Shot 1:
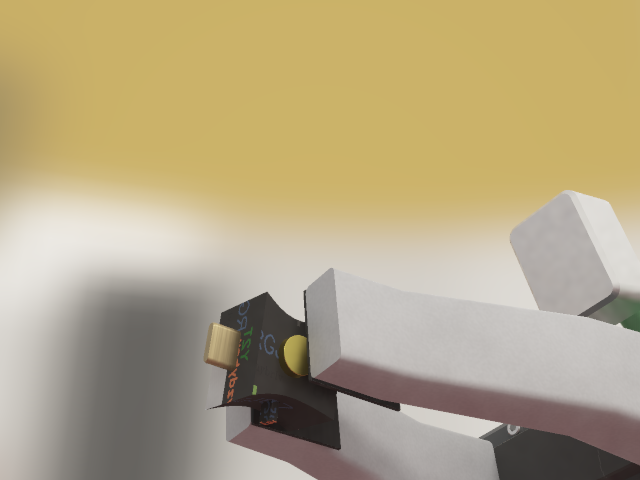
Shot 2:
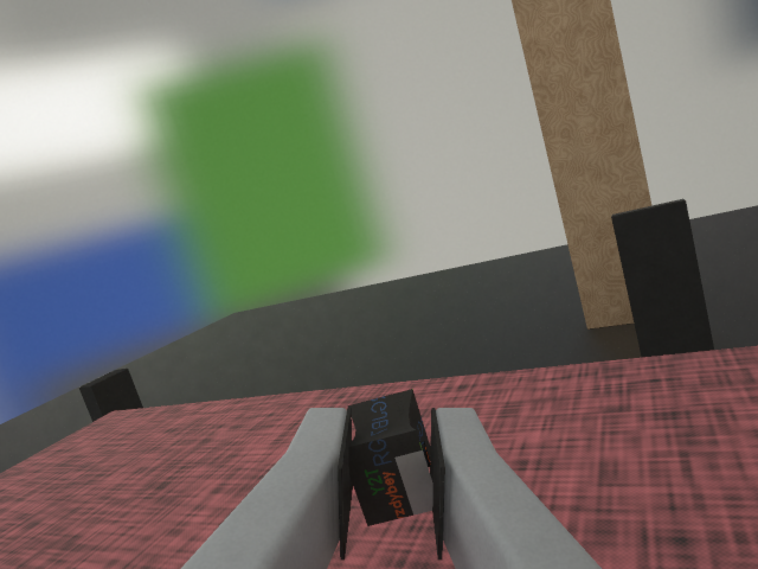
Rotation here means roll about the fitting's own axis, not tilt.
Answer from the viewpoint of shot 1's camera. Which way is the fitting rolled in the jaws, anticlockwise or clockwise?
clockwise

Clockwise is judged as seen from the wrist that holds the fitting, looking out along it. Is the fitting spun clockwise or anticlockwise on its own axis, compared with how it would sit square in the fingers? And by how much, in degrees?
16° anticlockwise

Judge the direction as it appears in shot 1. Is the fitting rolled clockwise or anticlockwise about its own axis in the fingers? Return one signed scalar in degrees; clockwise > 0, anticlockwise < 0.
16

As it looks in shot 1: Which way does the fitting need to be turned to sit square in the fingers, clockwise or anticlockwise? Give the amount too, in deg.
16° anticlockwise
